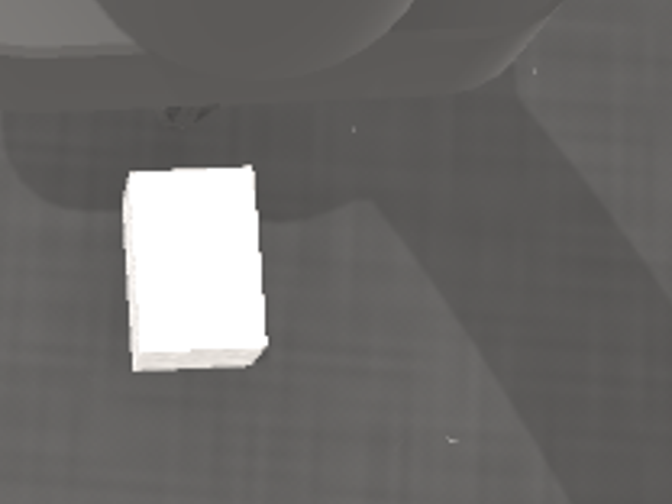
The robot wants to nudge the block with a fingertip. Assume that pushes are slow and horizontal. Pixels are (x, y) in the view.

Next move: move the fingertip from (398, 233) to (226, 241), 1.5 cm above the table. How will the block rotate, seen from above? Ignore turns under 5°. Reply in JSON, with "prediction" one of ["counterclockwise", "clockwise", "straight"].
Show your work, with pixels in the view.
In the view, it goes mostly left.
The center of mass is at (191, 271).
The push's line passes above the center of mass.
Pushing left, above the center of mass, turns it counterclockwise.
Answer: {"prediction": "counterclockwise"}
